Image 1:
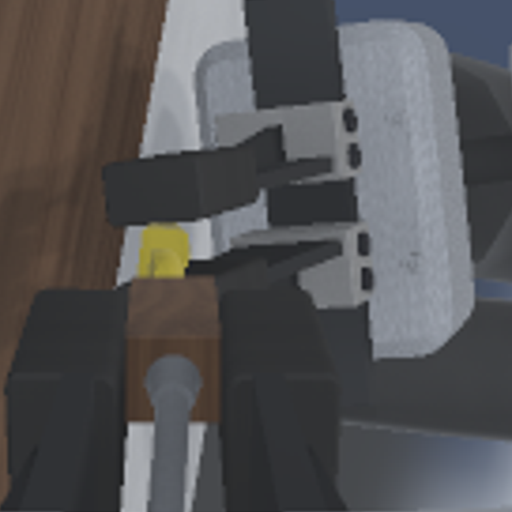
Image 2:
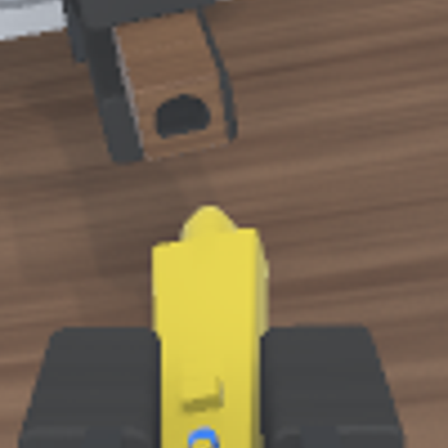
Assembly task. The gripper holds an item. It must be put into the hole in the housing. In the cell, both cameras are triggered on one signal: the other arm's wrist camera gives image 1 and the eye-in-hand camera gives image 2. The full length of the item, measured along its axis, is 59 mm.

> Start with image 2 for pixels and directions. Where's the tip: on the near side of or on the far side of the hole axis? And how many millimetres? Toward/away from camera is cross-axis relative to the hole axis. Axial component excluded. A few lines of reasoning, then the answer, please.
Image 2: tip at [209, 216], hole at [182, 119]
Image 1: tip at [160, 274], hole at [173, 314]
Let g be the gap along the axis, d the offset away from image 2's camera, and s the offset to the right in image 2
s ≈ -0.5 mm
In image 2 it looks 11.9 mm out along the axis: 0.56 g + 0.83 d = 11.9
In image 1 it looks -1.8 mm across the axis (right is positive): -0.99 d + 0.13 s = -1.8
Solving: g = 18.7 mm, d = 1.8 mm
Answer: Far side, 1.8 mm
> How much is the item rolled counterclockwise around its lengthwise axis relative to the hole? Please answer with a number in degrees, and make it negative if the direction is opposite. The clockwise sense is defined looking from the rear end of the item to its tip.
+7
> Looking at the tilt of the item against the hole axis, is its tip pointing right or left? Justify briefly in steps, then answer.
Tip at [209, 216]
30 mm back along its center line: [211, 394]
If it were straight, that would be at [264, 385]
The difference has a component of 53.1 px left
At about 9.77 px/mm, that's 53.1 / 9.77 = 5.4 mm
Its rear end leans asin(5.4 / 30) = 10° that way, so its tip points right
Answer: Right
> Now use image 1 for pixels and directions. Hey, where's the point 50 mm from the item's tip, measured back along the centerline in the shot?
[162, 242]
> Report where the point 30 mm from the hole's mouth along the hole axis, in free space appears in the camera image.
[173, 251]
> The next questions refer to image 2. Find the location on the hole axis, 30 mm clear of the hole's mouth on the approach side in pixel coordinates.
[228, 261]
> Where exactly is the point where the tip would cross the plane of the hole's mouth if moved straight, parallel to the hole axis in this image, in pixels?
[181, 131]
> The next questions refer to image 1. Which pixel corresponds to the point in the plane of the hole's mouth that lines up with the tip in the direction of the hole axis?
[159, 316]
